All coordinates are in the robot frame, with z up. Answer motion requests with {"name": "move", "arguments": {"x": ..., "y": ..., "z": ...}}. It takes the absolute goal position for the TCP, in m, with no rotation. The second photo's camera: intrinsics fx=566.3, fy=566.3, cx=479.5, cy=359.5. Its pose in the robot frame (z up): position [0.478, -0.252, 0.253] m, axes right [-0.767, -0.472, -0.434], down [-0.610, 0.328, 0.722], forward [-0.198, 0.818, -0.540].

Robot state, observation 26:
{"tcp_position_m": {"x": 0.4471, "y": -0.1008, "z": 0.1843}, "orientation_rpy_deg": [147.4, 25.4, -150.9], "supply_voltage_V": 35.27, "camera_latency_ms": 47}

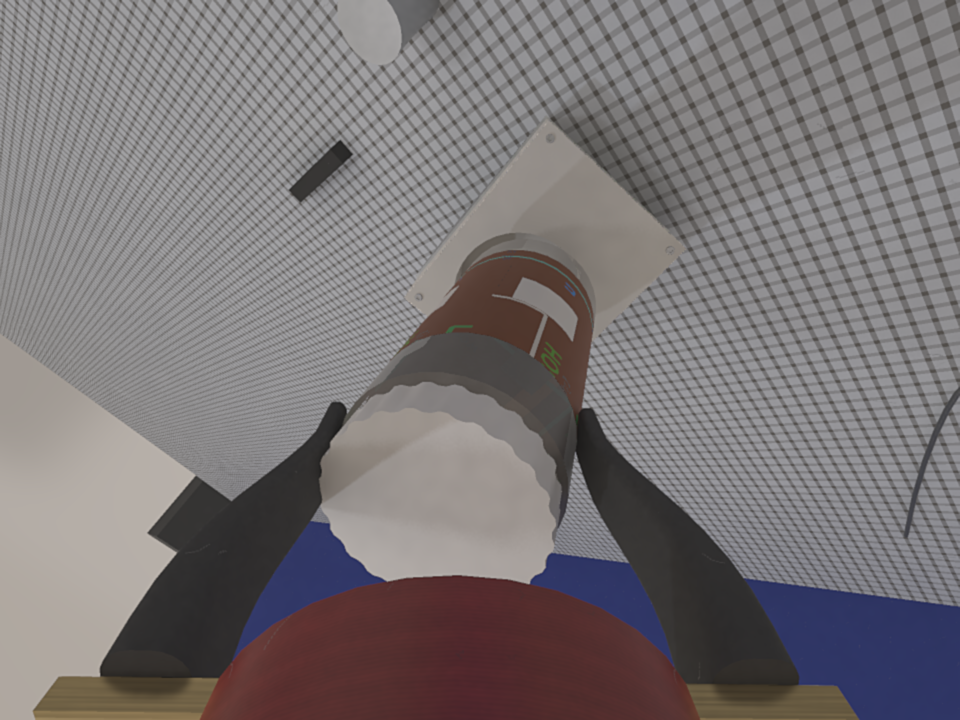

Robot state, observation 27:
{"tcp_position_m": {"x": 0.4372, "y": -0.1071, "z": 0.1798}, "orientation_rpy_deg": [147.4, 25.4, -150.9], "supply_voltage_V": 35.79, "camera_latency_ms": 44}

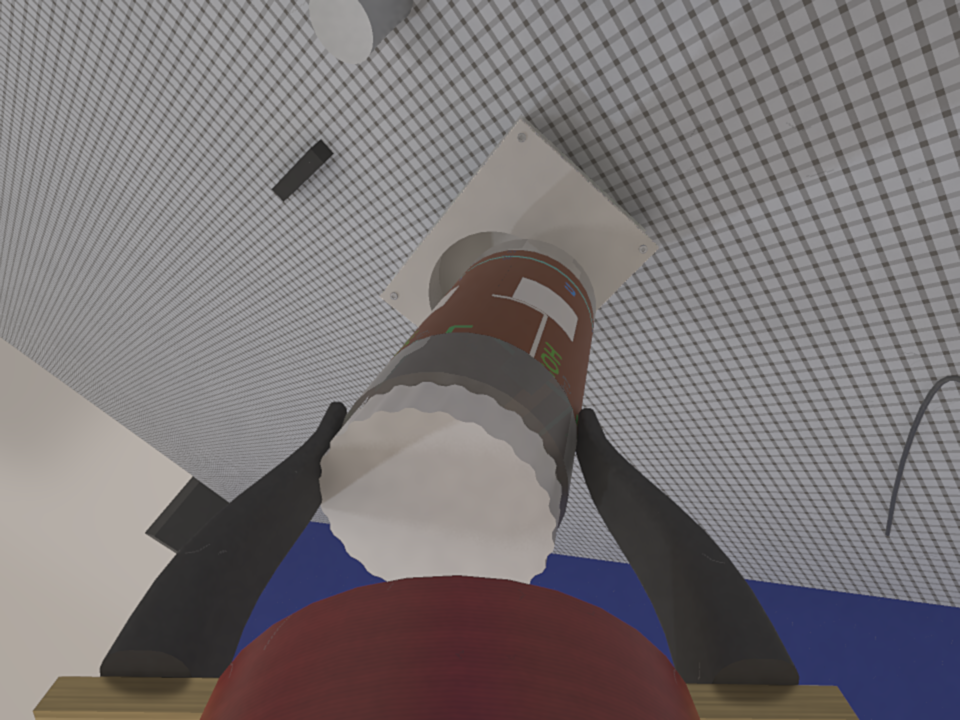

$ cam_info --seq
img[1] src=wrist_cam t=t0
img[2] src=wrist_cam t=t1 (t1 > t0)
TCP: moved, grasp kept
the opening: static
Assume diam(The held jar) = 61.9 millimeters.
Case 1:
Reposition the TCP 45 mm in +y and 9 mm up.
{"name": "move", "arguments": {"x": 0.4372, "y": -0.0621, "z": 0.1888}}
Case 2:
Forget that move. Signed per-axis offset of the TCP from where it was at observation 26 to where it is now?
{"x": -0.0099, "y": -0.0063, "z": -0.0045}
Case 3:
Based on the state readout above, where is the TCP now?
{"x": 0.4372, "y": -0.1071, "z": 0.1798}
